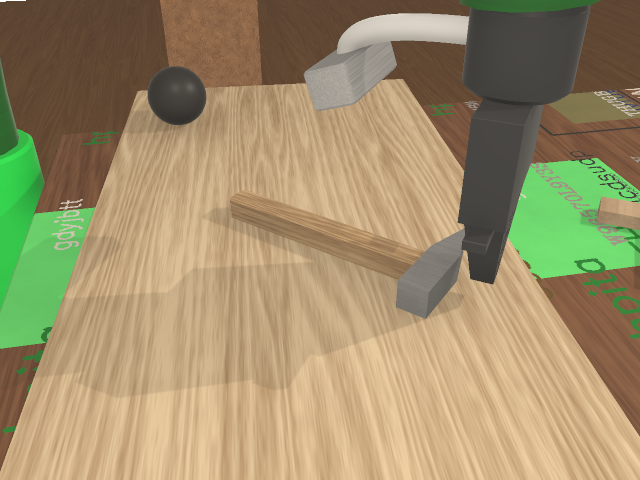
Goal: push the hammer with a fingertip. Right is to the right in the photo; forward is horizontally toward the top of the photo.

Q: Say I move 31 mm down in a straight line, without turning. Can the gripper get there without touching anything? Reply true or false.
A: false
